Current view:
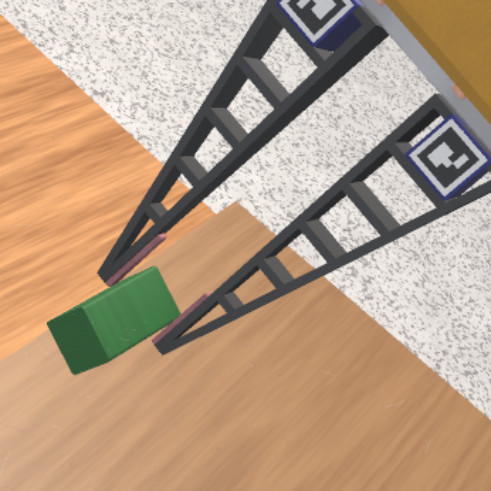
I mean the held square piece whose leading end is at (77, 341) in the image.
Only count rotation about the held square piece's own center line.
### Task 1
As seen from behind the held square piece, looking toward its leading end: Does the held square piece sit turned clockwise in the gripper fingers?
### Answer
no
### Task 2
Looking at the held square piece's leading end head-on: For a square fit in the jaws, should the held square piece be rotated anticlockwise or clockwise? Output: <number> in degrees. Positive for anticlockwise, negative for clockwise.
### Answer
17
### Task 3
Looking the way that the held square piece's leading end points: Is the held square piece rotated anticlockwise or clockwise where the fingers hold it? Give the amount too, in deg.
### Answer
17 degrees anticlockwise
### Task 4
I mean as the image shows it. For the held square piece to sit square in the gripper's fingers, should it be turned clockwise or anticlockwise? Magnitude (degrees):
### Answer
17 degrees anticlockwise
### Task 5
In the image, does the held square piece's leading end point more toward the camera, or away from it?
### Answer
toward
